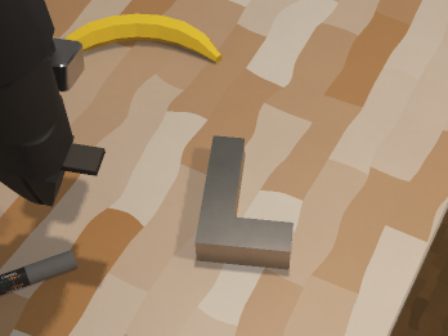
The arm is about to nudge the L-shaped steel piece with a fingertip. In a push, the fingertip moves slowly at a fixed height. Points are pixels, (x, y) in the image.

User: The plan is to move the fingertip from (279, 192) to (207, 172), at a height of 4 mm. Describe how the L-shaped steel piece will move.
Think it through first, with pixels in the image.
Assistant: In the image, it goes mostly left.
The center of mass is at (233, 211). Projected to the push's height, it's at (233, 218).
The push's line passes above the center of mass.
Pushing left, above the center of mass, turns it counterclockwise.
Answer: It slides, and turns counterclockwise by about 35° (seen from above).
